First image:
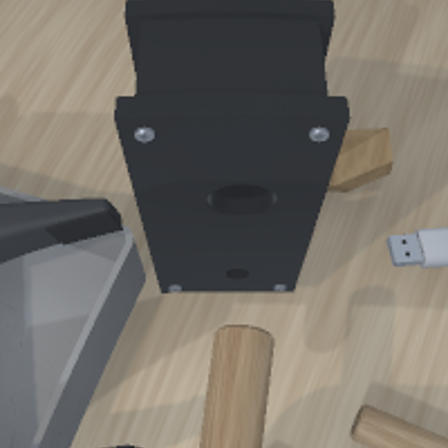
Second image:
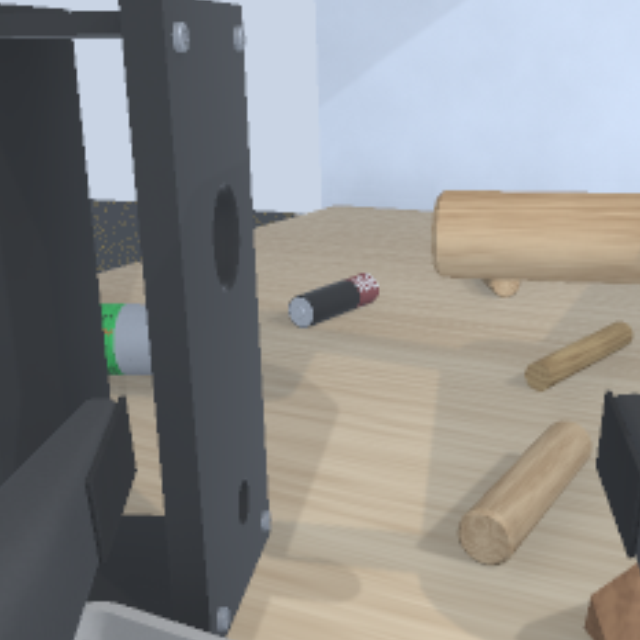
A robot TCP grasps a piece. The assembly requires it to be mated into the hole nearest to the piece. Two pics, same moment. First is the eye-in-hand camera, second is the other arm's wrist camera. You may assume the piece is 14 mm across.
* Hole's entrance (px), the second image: (227, 237)
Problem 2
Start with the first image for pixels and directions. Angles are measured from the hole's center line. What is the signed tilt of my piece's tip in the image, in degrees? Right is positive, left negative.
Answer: 8°
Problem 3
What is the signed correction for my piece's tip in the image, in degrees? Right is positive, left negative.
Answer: -8°
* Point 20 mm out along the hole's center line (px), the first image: (243, 274)
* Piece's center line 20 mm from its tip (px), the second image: (563, 237)
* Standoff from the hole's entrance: 34.9 mm
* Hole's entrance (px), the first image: (242, 202)
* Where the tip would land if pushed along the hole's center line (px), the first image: (242, 201)
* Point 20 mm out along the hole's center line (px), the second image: (346, 237)
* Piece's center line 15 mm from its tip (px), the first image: (237, 395)
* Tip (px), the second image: (437, 233)
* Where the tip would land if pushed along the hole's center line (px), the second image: (226, 234)
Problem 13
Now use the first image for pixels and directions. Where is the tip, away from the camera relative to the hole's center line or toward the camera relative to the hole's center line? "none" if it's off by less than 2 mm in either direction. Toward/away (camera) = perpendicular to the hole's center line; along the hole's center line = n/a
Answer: none
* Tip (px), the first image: (245, 332)
